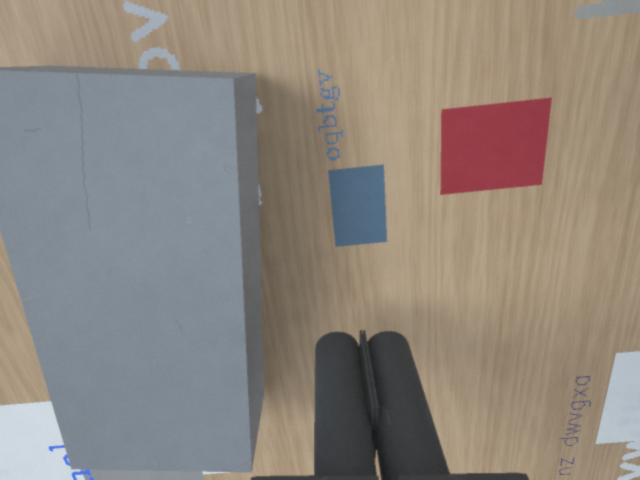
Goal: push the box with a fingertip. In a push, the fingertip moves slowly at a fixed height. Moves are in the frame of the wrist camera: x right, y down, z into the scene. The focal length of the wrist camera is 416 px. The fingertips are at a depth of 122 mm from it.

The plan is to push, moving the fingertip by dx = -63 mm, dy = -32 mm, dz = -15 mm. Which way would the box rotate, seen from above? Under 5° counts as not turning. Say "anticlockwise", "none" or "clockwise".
anticlockwise

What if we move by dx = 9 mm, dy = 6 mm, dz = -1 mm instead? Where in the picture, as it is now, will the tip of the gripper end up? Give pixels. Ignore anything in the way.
[393, 377]

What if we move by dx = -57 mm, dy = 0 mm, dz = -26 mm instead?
[125, 388]

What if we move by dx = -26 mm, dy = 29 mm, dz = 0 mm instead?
[272, 454]

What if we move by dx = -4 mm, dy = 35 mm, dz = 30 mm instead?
[343, 430]
